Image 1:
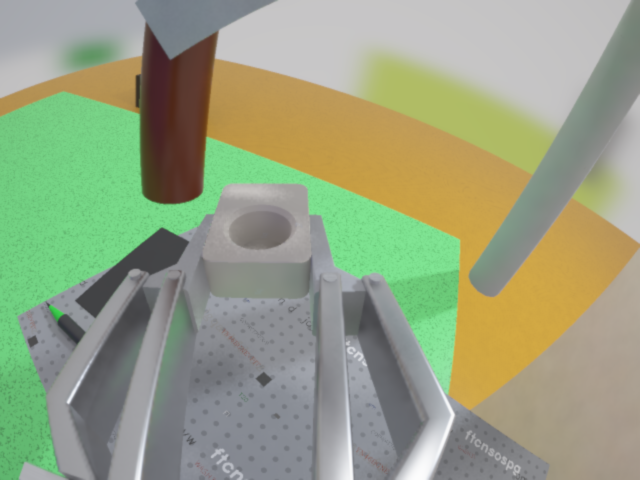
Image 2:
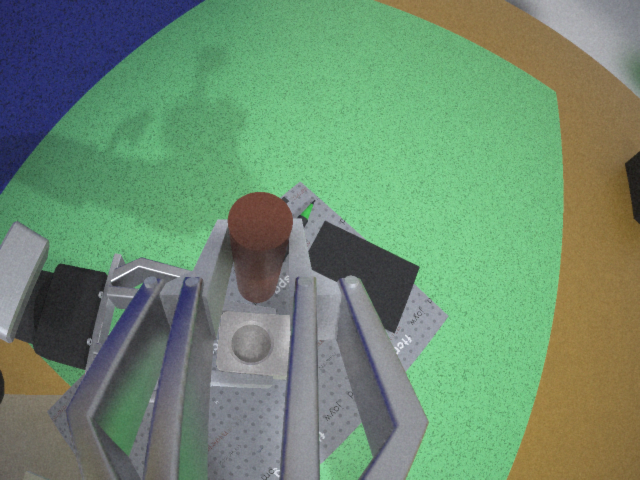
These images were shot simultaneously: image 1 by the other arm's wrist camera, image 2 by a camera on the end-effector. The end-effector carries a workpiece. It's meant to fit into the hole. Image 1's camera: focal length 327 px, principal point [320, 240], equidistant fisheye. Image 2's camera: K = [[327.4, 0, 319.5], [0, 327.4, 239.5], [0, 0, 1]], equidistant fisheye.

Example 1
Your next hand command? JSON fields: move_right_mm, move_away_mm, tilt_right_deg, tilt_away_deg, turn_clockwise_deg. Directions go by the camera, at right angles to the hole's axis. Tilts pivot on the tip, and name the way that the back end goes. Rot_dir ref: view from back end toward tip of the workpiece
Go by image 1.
{"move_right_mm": 32.9, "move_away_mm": -11.7, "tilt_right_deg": -10, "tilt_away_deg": -2, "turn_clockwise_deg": 0}
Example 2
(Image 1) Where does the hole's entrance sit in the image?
[259, 225]
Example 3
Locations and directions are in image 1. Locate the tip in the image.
[172, 188]
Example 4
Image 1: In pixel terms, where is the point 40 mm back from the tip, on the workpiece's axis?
[175, 87]
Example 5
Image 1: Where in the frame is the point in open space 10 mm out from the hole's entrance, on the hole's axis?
[258, 204]
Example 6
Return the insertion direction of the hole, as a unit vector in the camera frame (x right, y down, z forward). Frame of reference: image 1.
[-0.06, 0.77, 0.64]
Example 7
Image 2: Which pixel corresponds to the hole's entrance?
[250, 342]
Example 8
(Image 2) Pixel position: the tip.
[256, 283]
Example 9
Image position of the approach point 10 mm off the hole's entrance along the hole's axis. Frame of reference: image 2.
[249, 338]
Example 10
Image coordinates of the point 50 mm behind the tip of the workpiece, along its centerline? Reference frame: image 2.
[258, 256]
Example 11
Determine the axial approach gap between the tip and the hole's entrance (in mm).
16.4 mm
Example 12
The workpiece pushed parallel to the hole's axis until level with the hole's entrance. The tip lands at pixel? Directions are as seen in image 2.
[258, 293]
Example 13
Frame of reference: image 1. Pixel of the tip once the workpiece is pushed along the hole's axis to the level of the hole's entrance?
[179, 221]
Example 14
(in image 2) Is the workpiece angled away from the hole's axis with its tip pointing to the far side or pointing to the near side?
far side
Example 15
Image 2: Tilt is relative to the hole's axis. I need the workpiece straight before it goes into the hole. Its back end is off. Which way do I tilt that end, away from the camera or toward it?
Away from the camera.
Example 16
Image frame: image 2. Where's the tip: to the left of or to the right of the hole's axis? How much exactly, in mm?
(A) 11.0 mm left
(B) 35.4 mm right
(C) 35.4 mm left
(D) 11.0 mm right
D
